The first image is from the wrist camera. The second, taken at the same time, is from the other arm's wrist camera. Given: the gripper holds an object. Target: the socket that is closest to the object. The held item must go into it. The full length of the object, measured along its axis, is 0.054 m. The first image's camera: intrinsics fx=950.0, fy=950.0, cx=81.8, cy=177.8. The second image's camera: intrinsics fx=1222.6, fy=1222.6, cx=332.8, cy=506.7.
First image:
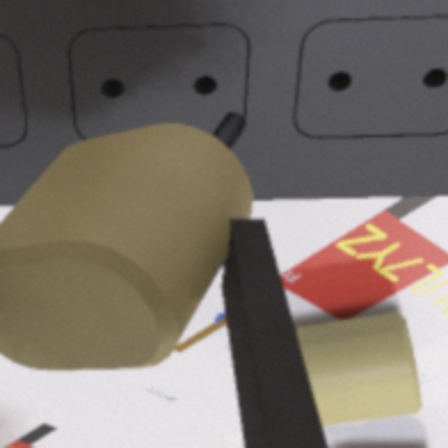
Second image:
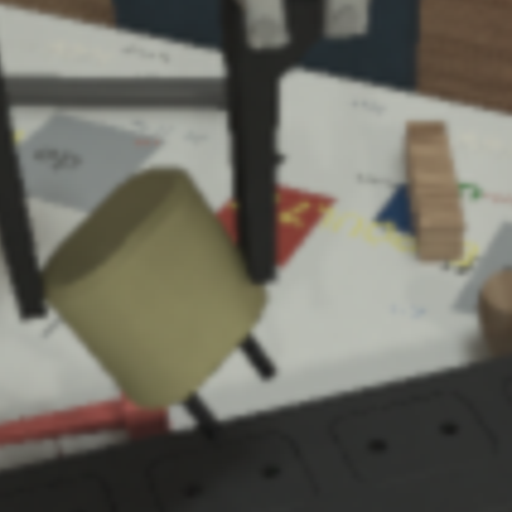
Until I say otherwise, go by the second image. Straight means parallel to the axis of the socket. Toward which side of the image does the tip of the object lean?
Right

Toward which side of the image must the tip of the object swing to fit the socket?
Left

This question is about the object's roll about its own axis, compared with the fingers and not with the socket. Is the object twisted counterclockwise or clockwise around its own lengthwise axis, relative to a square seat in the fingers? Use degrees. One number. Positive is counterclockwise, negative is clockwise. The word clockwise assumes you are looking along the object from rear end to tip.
30

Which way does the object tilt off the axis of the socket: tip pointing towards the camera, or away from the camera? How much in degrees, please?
2 deg away

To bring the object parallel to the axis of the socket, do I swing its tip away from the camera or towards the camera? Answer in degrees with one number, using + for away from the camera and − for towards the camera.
-2

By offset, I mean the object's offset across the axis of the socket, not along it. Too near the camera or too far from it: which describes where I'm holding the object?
Too far from it.

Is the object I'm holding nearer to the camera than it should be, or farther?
It's farther than it should be.

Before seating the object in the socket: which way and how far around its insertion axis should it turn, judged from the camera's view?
clockwise 27°

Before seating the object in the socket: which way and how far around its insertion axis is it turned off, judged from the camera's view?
counterclockwise 27°

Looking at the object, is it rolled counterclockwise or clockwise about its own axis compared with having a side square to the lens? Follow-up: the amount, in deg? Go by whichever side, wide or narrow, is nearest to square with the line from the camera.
21 deg counterclockwise

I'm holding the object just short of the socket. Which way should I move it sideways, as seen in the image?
Left.
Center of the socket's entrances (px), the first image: (158, 87)
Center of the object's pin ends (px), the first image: (192, 130)
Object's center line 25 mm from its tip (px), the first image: (136, 206)
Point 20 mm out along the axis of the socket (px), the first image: (161, 146)
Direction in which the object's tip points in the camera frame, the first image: [0.46, -0.55, 0.70]
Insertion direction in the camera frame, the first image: [0.03, -0.64, 0.77]
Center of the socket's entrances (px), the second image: (230, 480)
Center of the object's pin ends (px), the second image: (244, 404)
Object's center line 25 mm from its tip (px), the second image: (186, 327)
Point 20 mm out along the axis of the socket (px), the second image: (222, 412)
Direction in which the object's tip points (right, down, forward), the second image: [0.45, 0.61, 0.65]
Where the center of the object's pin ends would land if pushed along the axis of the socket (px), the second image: (251, 468)
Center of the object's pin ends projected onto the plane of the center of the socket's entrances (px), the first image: (187, 74)

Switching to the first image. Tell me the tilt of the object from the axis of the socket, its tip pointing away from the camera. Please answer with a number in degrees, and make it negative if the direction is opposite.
5
